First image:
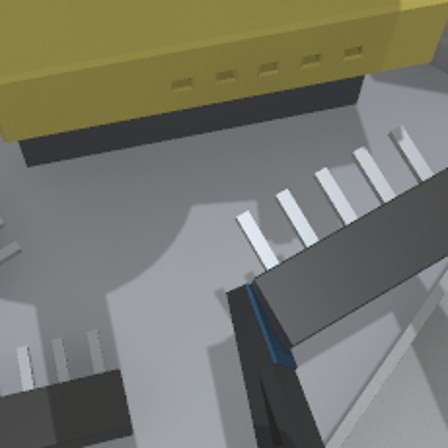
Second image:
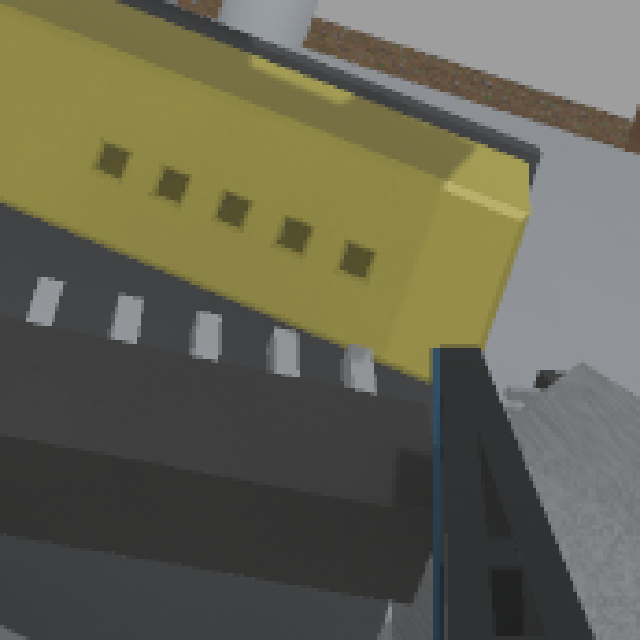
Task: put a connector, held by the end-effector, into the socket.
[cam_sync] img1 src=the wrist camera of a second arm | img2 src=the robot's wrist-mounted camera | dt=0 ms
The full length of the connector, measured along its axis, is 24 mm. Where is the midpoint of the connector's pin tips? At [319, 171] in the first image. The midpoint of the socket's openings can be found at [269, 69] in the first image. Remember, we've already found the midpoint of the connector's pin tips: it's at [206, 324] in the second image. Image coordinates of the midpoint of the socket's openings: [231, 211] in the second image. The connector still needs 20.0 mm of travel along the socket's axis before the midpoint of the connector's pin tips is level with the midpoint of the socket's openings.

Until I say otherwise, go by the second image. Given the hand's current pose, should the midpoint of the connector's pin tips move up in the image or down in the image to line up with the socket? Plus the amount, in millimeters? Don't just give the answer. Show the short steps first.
Leading end at [206, 324], socket at [231, 211]
Gap along the axis ≈ 20.0 mm
Pushed straight in, it lands at [253, 260]
Its miss has a component of 48.4 px down in the image
Scale that way ≈ 8.79 px/mm
Offset = 48.4 / 8.79 = 5.5 mm
Answer: up, 5.5 mm
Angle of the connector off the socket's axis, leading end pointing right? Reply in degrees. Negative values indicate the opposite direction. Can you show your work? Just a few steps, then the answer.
Leading end at [206, 324]
20 mm back along its center line: [194, 481]
If it were straight, that would be at [139, 414]
The difference has a component of 52.0 px right
At about 11.72 px/mm, that's 52.0 / 11.72 = 4.4 mm
Its tail end leans asin(4.4 / 20) = 13° that way, so its leading end points left
Answer: -13
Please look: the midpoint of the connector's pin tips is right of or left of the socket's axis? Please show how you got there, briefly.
Leading end at [206, 324], socket at [231, 211]
Gap along the axis ≈ 20.0 mm
Pushed straight in, it lands at [253, 260]
Its miss has a component of 22.2 px right
Scale that way ≈ 8.24 px/mm
Offset = 22.2 / 8.24 = 2.7 mm
Answer: right
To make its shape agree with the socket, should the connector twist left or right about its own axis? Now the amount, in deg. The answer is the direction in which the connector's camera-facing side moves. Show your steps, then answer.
Across its leading end, its midline runs from [36, 287] to [366, 358]
Matched to the socket, that would run from [37, 284] to [365, 361]
So it's rolled about 1° left
Answer: right, 1°
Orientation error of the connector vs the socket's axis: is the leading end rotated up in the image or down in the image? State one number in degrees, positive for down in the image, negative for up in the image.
-16
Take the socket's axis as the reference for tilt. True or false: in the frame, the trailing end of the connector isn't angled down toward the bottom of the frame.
False
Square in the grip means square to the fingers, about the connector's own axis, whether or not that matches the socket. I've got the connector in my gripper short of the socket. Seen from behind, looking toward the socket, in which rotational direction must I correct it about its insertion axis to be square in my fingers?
Counter-clockwise
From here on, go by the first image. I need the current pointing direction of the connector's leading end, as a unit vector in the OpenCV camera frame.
[-0.50, -0.84, 0.21]
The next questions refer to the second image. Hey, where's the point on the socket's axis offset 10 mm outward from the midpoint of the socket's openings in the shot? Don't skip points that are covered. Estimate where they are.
[208, 236]
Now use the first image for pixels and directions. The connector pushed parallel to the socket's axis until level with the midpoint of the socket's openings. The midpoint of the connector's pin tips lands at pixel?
[290, 76]
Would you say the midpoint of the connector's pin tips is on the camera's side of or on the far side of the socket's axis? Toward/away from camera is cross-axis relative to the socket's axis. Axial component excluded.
far side
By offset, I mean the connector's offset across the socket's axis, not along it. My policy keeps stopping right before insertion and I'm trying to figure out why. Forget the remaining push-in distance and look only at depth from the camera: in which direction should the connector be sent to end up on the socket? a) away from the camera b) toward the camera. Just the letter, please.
b
